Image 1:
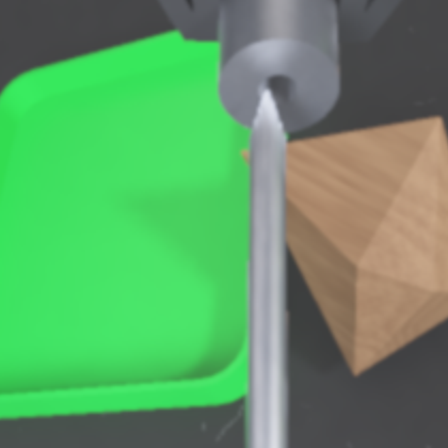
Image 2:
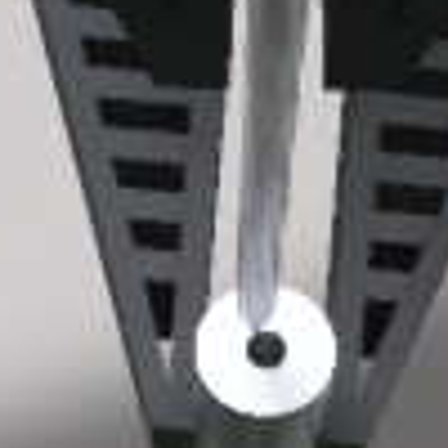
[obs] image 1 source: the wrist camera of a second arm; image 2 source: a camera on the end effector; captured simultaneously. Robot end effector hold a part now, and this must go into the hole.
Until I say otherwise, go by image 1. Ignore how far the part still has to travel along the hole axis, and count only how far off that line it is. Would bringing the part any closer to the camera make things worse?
Yes
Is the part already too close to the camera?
Yes
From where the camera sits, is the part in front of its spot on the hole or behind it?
in front
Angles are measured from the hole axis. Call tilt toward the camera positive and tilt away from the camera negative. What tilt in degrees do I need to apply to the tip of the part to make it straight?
-8°
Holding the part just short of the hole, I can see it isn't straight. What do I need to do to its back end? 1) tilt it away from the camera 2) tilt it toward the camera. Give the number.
2
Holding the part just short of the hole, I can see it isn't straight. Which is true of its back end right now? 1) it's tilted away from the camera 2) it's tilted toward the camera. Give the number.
1
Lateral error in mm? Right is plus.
-1.0 mm
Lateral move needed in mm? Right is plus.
1.0 mm
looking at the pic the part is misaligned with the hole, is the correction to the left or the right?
to the right
